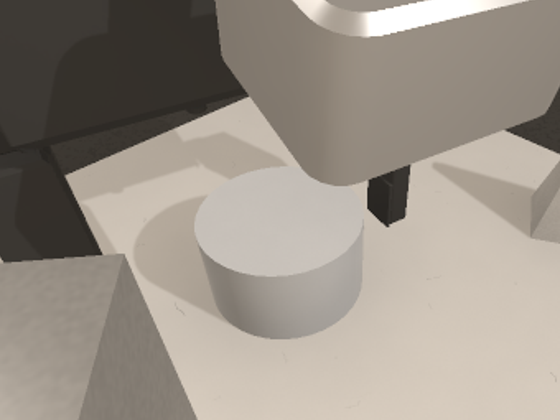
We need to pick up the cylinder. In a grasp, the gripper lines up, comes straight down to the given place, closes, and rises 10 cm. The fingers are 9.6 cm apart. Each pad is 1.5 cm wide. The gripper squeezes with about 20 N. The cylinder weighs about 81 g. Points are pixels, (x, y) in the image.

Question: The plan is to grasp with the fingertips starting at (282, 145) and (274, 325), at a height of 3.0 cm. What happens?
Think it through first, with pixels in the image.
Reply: Way in: clear.
The fingers overlap it by 0.4 cm from their tips.
Width at the pads: 5.8 cm
Once gripped, the pads press on it head-on.
Weight: about 81 g
Center of mass: (284, 248), 0.1 cm horizontally from the middle of where it's gripped
The pads can hold that.
Answer: It's held firmly, and lifts cleanly.
